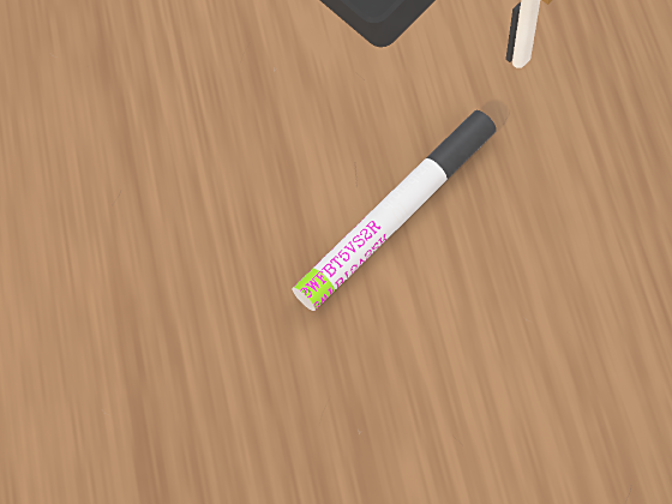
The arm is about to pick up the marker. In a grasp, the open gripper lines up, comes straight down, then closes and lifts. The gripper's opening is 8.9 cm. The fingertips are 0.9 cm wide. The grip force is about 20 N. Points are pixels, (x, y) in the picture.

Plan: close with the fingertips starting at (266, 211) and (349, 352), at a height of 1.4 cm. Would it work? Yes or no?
No
